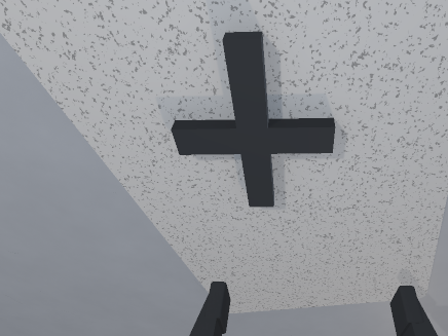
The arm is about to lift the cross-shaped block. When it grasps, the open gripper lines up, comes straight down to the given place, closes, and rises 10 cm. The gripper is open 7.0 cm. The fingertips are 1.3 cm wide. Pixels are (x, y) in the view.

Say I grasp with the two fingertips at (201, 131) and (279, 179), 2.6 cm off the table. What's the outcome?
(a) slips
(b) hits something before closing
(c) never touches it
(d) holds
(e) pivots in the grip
c
